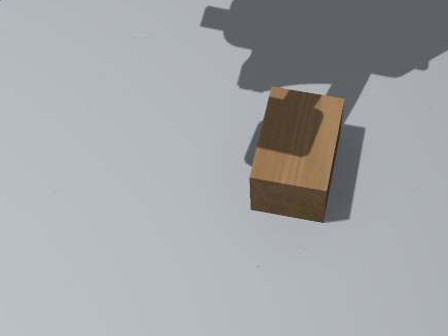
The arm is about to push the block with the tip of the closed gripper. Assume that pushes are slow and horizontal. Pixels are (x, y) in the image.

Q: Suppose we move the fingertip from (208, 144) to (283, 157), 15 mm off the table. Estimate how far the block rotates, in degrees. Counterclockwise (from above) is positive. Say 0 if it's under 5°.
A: 0

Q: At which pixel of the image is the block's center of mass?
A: (297, 154)

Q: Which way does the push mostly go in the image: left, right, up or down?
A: right
